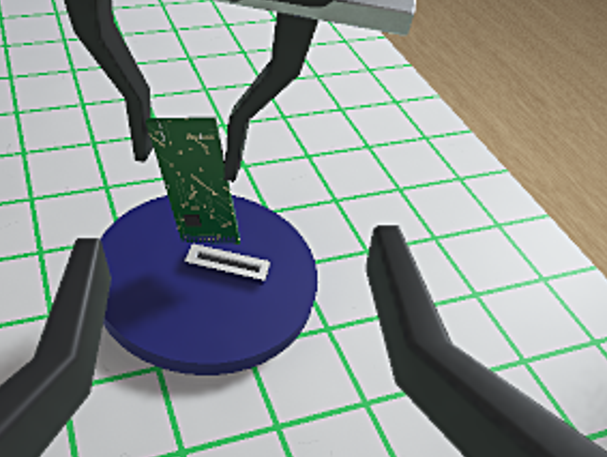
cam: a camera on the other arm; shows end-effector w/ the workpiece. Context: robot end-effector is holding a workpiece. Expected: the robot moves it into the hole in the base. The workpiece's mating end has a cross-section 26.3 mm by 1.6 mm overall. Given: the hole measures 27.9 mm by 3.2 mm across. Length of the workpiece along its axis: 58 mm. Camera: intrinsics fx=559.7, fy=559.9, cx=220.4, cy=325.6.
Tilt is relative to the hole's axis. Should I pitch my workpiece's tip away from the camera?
Yes.
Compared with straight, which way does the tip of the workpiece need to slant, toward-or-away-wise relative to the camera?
Away from the camera
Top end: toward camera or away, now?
away
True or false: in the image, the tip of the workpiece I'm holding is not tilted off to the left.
True
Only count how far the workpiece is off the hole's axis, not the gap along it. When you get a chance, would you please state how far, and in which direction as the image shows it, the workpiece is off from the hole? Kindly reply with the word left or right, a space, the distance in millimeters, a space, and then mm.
left 8.1 mm
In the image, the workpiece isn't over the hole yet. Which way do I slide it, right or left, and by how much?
Right, 8.1 mm
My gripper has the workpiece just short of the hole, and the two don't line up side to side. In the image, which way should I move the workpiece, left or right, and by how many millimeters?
Right, 8.1 mm
